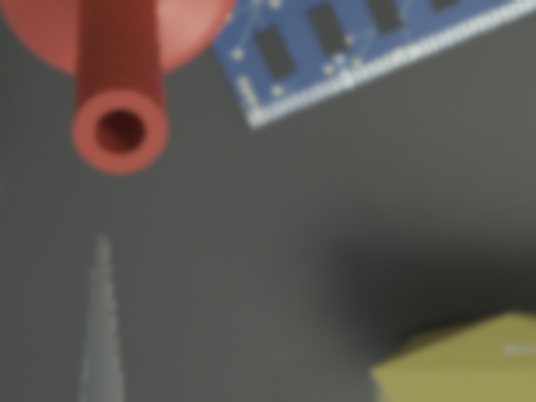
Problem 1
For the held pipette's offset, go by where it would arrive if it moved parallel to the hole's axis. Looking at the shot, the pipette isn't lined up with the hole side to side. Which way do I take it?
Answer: Right

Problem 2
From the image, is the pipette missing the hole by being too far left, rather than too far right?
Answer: Yes

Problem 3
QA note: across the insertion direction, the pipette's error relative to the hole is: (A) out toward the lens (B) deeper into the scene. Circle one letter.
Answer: A

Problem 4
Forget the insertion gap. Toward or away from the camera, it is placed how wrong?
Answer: Too much toward the camera

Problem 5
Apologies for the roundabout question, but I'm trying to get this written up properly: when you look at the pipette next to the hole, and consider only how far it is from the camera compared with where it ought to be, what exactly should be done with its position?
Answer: Move it farther from the camera
